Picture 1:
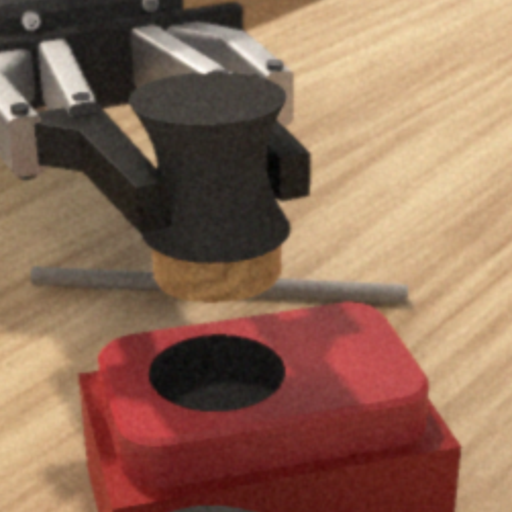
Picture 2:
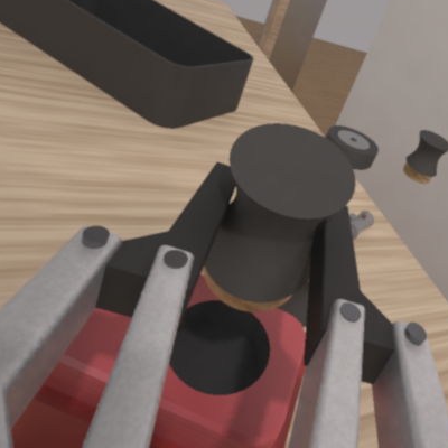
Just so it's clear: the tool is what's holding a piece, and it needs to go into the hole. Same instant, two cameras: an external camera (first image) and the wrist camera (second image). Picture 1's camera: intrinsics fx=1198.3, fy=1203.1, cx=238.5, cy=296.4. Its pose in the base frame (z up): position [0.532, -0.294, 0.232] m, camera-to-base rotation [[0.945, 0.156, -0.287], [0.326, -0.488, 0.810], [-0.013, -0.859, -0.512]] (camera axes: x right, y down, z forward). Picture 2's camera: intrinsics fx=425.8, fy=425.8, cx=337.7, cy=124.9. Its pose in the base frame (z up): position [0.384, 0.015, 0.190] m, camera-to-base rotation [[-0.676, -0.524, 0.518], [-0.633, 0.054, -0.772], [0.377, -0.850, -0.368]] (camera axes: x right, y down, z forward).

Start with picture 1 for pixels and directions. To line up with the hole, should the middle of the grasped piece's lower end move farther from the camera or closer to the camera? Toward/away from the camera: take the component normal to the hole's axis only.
Farther
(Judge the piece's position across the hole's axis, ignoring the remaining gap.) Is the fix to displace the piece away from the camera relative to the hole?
Yes
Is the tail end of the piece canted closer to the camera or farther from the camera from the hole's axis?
Farther
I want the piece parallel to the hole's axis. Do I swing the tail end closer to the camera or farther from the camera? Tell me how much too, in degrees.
Closer, 5°
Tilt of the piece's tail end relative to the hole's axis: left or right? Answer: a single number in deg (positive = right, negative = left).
-2
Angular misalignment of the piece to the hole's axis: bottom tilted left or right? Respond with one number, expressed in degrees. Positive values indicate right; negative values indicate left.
2
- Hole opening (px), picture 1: (217,371)
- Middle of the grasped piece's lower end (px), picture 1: (218,275)
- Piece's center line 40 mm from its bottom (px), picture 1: (207,108)
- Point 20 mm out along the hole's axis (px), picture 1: (215,301)
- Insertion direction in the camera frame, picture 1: [0.01, 0.86, 0.51]
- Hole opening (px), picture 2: (220,342)
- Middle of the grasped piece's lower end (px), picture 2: (250,270)
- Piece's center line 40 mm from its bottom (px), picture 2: (292,172)
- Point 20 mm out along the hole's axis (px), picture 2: (238,300)
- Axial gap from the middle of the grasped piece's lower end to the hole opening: 29 mm
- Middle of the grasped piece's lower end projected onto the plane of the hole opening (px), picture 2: (224,333)
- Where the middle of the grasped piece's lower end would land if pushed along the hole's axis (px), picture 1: (220,379)
